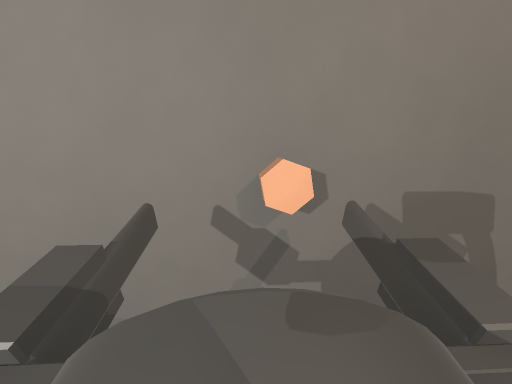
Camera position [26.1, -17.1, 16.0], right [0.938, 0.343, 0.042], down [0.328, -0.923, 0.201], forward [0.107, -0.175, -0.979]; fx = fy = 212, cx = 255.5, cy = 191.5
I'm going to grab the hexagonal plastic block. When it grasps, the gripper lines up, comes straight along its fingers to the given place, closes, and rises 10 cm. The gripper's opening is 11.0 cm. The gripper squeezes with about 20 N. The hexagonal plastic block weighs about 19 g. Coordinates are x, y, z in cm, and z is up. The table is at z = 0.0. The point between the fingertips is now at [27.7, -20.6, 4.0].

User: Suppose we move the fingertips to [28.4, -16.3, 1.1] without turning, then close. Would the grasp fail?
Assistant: Yes

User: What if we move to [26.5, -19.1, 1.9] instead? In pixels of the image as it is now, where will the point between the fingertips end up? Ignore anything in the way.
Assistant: [242, 178]

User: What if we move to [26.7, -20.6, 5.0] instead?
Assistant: [235, 214]
